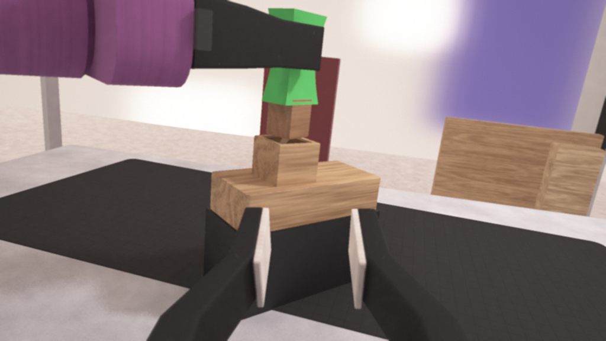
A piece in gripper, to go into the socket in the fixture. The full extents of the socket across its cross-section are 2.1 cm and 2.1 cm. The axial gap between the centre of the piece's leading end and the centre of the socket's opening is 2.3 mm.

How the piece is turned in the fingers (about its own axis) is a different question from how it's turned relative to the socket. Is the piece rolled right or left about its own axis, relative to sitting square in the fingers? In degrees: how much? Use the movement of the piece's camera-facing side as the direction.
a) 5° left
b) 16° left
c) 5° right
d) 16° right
d
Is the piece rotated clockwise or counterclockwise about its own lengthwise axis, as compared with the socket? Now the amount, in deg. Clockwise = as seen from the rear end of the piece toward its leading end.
16° counterclockwise
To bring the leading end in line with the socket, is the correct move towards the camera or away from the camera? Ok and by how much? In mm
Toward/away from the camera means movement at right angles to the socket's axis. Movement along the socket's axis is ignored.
Hard to tell from this view: probably between 11 mm towards and 2 mm away. I'd look again from closer, or from another side.
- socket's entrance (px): (286, 139)
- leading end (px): (287, 135)
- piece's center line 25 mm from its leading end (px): (291, 94)
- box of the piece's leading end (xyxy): [267, 131, 307, 139]
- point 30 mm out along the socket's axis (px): (291, 89)
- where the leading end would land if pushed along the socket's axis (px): (286, 139)
